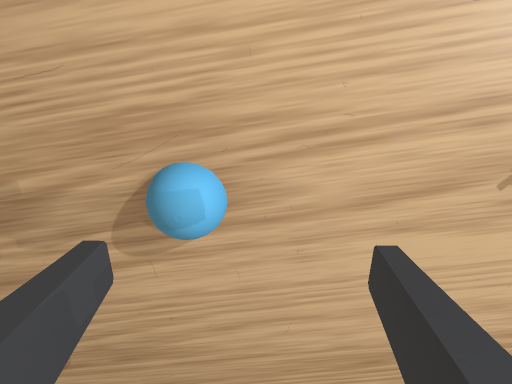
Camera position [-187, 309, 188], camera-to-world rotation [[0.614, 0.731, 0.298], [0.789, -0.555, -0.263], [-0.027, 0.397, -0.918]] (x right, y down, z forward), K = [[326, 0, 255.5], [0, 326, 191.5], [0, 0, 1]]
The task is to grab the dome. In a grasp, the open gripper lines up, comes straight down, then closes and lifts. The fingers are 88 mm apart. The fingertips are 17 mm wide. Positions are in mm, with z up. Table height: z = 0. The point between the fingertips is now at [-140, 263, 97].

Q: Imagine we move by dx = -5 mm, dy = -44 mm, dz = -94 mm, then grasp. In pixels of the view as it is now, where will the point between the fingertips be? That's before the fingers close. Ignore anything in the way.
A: [191, 203]

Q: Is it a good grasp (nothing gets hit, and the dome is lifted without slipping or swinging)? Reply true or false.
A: true

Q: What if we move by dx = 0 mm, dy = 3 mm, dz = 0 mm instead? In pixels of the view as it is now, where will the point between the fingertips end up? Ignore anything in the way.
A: [247, 257]

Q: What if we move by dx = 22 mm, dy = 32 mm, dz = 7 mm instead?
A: [361, 271]

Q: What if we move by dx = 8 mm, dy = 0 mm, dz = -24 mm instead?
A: [256, 241]

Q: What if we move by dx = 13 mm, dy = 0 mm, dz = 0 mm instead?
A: [263, 287]

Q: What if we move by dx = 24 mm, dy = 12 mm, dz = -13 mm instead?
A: [304, 268]

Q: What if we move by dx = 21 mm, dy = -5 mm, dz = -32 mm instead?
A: [264, 257]

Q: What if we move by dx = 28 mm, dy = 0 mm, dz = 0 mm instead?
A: [287, 313]
